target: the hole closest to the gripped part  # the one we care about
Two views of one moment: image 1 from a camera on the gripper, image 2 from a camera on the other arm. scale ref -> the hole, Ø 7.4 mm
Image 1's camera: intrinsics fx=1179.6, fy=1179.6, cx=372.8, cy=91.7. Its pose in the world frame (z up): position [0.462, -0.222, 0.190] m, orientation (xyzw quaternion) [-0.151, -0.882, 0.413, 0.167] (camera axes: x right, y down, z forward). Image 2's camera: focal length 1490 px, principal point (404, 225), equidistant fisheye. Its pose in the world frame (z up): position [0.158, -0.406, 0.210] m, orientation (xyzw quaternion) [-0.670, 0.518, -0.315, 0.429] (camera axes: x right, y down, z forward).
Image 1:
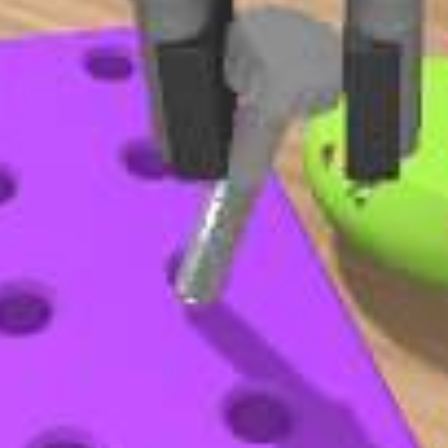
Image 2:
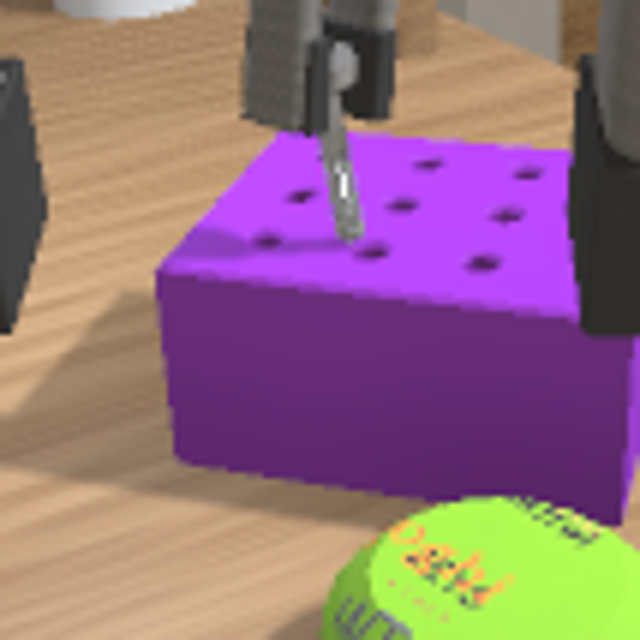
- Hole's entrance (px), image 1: (200, 271)
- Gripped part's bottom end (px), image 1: (196, 288)
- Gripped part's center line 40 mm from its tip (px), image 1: (290, 53)
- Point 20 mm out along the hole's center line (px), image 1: (214, 160)
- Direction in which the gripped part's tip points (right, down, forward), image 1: [-0.34, 0.74, 0.58]
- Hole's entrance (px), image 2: (368, 249)
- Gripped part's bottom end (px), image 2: (351, 234)
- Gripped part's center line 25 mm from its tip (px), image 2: (331, 130)
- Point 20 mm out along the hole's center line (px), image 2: (365, 160)
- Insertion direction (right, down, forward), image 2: [0.02, 0.90, 0.43]
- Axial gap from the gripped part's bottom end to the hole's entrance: 2.1 mm
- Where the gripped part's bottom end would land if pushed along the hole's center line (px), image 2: (351, 243)
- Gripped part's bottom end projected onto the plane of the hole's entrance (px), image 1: (195, 299)

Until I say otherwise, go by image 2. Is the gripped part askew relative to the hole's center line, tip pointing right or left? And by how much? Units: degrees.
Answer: Right, 7°

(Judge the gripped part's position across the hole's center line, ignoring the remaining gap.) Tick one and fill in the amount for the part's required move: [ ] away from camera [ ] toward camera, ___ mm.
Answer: Toward camera, 3.4 mm

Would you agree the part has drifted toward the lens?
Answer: No

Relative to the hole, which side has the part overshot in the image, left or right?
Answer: Left

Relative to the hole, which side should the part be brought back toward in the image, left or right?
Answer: Right

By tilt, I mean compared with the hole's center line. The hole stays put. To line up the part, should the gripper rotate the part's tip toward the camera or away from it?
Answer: Rotate the tip 7° toward the camera.
